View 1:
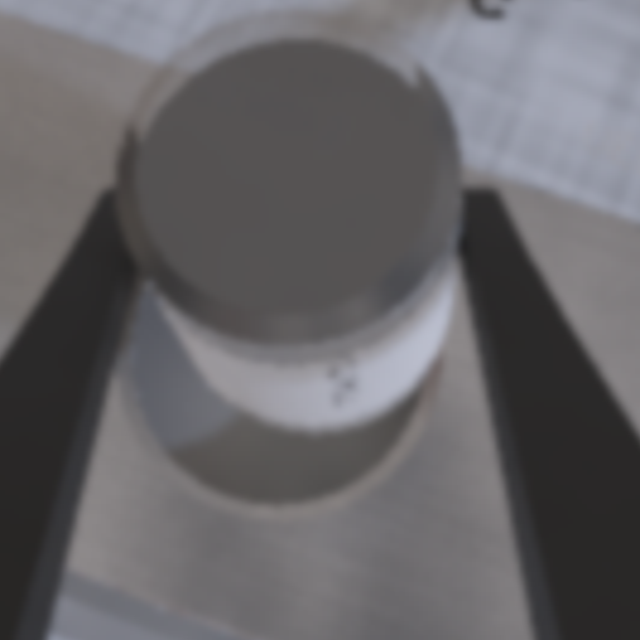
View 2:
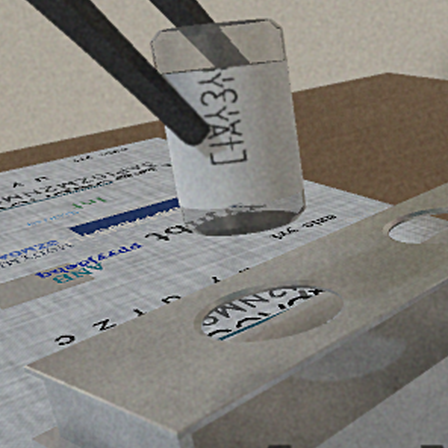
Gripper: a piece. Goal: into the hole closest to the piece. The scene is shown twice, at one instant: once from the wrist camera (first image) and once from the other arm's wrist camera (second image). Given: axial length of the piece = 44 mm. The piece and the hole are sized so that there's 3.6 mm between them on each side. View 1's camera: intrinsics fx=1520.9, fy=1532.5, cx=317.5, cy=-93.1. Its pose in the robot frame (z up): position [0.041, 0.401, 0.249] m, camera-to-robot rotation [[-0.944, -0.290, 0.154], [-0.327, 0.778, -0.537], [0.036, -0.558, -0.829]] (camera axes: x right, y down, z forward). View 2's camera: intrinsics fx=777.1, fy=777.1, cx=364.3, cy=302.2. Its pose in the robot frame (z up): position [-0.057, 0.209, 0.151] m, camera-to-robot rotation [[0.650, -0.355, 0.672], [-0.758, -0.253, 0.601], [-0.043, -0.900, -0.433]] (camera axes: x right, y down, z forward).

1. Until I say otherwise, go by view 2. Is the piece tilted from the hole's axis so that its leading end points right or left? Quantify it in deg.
left, 2°

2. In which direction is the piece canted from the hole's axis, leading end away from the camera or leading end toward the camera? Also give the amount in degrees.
toward, 3°

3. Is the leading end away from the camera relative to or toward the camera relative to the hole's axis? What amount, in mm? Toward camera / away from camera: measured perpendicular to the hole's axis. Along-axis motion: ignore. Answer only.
toward, 3.9 mm

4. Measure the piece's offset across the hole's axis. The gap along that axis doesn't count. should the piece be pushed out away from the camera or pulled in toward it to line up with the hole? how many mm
pushed out away from the camera, 3.9 mm

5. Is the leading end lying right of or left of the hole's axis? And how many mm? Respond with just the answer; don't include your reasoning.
left, 2.3 mm

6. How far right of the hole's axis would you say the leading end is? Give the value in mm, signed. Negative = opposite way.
-2.3
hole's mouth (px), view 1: x=278, y=344
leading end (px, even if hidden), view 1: x=315, y=294
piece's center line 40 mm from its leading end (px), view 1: x=289, y=176
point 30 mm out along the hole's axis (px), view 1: x=272, y=281
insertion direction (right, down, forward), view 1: [0.00, 0.47, 0.88]
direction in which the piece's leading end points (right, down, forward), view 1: [0.05, 0.47, 0.88]
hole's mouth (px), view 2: x=272, y=308
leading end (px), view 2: x=246, y=222
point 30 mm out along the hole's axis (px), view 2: x=250, y=192
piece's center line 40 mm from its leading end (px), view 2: x=218, y=45
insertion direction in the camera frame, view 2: [0.13, 0.92, 0.36]
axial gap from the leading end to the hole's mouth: 24.0 mm
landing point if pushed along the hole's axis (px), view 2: x=264, y=315
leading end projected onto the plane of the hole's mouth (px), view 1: x=316, y=343
